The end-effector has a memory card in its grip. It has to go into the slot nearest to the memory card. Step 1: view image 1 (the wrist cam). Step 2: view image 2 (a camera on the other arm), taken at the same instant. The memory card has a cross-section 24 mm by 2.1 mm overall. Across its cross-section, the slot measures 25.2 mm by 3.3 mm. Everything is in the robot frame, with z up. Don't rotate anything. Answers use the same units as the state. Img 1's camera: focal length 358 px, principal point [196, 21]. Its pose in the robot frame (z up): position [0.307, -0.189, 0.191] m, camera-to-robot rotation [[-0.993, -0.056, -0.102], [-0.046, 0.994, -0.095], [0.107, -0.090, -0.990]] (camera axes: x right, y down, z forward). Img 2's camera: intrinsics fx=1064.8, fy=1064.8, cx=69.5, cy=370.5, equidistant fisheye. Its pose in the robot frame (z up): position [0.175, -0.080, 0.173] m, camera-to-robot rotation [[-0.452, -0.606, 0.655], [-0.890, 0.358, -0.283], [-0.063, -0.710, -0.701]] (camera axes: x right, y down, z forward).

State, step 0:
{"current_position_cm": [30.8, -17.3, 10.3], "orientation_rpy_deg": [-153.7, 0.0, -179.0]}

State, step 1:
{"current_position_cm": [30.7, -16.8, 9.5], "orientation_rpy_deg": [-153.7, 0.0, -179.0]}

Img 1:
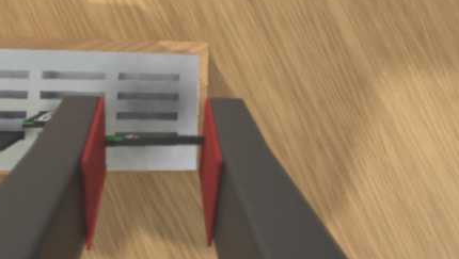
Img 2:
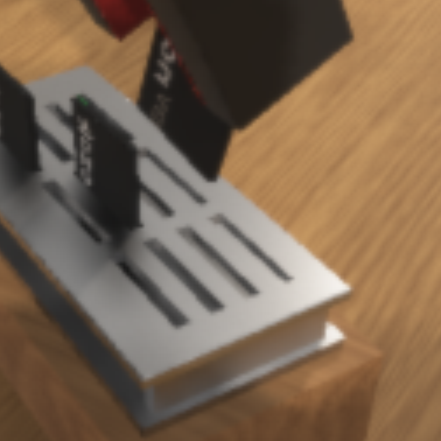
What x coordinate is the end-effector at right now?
30.7 cm

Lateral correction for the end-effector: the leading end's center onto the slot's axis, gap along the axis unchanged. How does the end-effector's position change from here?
[0.0, -0.2, 0.0]

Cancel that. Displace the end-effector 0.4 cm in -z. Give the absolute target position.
[30.7, -16.8, 9.1]

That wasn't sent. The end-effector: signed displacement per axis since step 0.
[-0.1, 0.5, -0.8]

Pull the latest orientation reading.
[-153.7, 0.0, -179.0]
